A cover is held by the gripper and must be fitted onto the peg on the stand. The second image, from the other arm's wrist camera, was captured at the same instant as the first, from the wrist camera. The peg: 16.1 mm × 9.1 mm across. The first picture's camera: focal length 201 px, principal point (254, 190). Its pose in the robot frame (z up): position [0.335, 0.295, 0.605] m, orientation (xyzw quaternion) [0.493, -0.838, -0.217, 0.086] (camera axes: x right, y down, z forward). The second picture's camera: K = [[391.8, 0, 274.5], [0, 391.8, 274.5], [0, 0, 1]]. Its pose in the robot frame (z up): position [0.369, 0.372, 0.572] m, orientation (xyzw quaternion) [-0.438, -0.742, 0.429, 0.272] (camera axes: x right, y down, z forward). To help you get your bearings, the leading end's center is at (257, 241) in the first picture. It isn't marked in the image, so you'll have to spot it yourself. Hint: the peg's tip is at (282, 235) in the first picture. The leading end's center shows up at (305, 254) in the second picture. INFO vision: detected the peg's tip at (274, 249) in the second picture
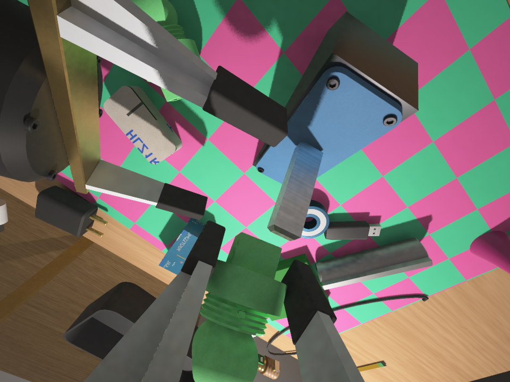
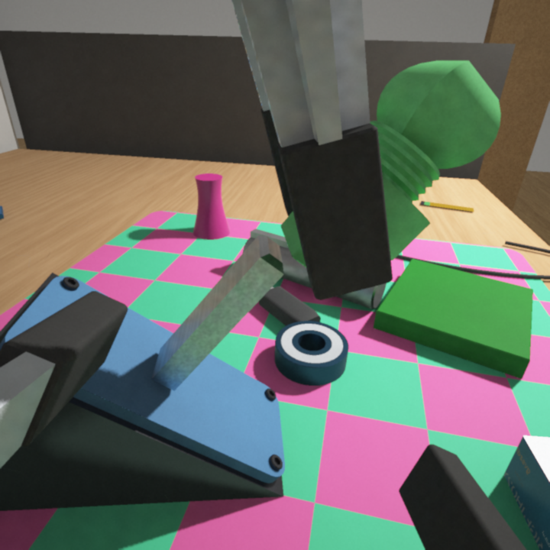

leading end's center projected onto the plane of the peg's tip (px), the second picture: (288, 272)

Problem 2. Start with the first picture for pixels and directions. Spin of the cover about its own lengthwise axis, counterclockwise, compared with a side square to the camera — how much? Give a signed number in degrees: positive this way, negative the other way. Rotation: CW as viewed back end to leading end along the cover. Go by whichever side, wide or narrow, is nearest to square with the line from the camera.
-15
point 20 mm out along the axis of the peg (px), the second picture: (318, 200)
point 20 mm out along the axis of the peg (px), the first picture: (270, 274)

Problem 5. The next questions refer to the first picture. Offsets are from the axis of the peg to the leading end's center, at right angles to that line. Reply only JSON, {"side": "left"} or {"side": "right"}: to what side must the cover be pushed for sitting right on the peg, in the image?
{"side": "right"}

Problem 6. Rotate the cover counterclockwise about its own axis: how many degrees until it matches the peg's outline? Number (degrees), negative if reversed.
-2

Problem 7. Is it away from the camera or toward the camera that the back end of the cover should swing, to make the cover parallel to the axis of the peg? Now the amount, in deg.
1 degree toward
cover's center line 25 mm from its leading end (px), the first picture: (241, 293)

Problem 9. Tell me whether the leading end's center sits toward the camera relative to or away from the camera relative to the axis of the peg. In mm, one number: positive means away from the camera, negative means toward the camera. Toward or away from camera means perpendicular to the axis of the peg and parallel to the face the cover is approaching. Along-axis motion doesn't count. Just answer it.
+0.6
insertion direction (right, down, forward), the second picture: [-0.64, 0.69, 0.33]
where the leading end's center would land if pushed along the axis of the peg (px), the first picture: (262, 229)
